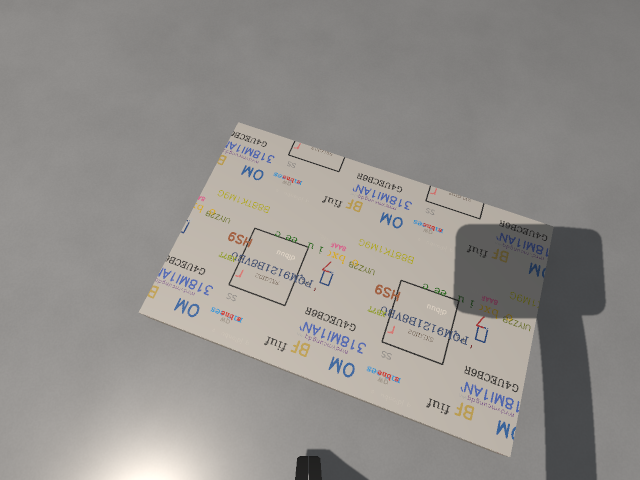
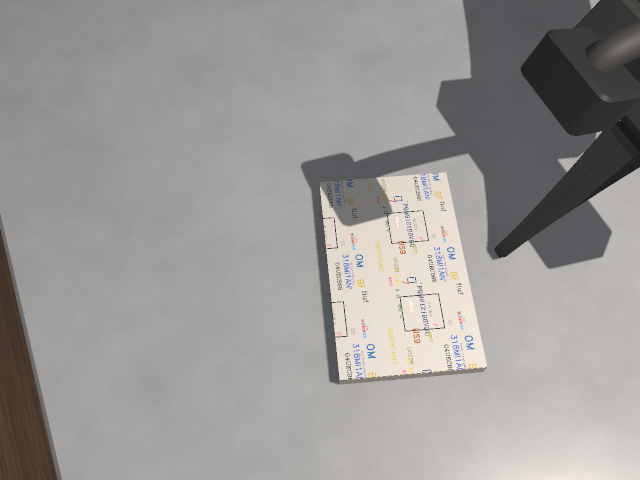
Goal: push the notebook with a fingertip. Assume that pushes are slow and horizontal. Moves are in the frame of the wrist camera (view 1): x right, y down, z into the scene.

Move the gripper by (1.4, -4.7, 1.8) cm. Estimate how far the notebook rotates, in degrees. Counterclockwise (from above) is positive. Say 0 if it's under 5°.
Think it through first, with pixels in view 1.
The push goes from (308, 461) to (344, 322).
In view 1, it goes mostly up.
The center of mass is at (354, 271).
The push's line passes through the center of mass.
Pushing up, through the center of mass, slides it with almost no turn.
Answer: 0
